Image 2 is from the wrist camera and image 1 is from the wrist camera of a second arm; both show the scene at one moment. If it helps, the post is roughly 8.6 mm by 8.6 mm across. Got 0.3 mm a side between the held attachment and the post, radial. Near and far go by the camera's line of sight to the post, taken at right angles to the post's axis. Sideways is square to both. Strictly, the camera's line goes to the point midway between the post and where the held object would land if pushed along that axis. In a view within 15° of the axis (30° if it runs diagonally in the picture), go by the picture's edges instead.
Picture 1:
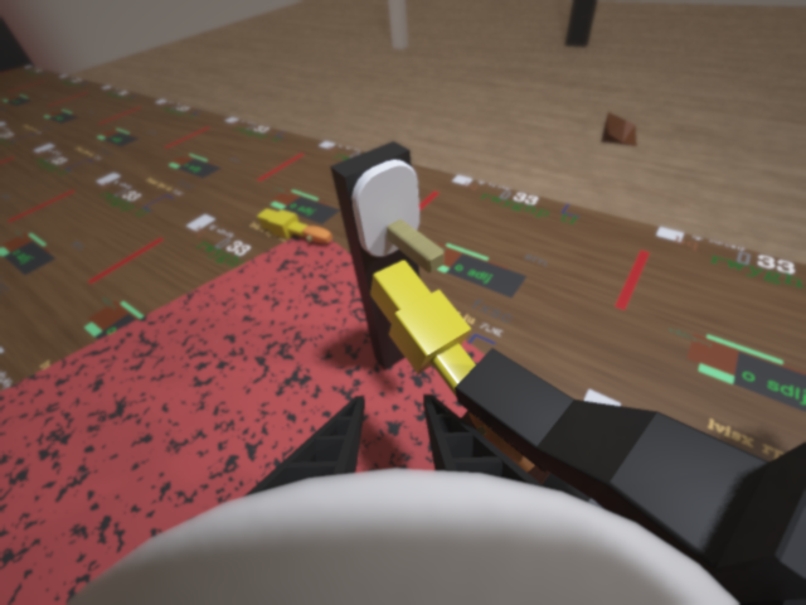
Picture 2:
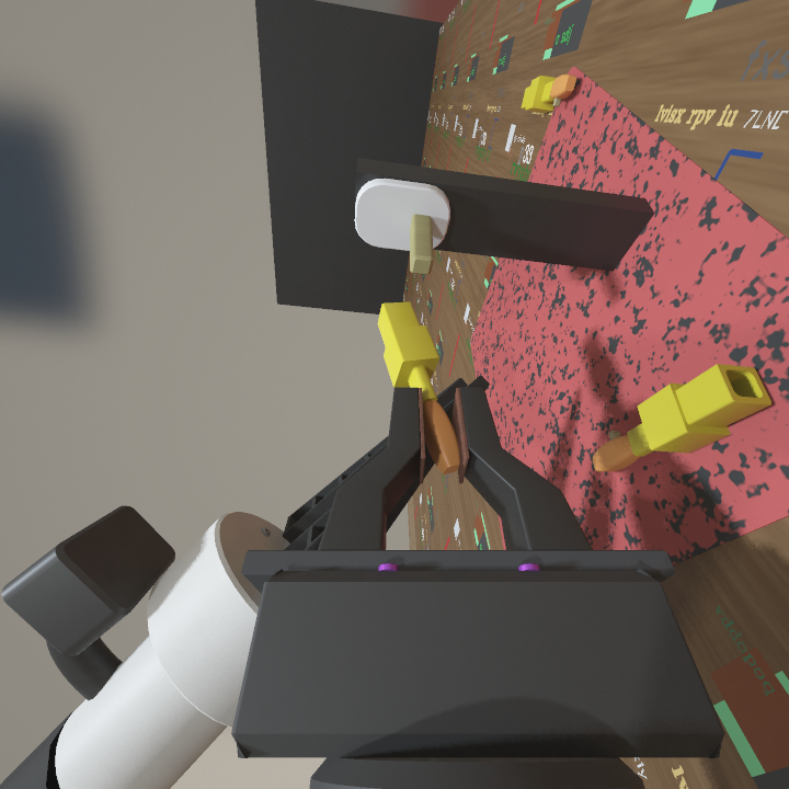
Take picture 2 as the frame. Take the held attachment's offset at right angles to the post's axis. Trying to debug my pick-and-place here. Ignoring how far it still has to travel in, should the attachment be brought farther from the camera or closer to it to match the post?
Closer
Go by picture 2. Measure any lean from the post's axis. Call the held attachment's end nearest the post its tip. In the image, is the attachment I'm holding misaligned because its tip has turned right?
No
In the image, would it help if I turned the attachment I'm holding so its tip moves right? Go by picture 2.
Yes
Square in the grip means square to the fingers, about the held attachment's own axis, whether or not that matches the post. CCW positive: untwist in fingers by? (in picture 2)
+12°
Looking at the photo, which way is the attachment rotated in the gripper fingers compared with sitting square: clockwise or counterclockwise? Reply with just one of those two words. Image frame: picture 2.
clockwise
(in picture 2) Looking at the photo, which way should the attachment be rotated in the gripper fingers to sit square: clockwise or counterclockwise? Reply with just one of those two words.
counterclockwise
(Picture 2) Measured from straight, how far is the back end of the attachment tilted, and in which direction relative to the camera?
4°, away from the camera
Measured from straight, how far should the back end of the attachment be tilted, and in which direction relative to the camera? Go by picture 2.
4°, toward the camera
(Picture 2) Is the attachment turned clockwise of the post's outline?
Yes.
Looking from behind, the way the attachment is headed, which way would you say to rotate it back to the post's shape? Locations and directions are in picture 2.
Counterclockwise.
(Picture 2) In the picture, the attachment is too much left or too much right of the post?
Too much left
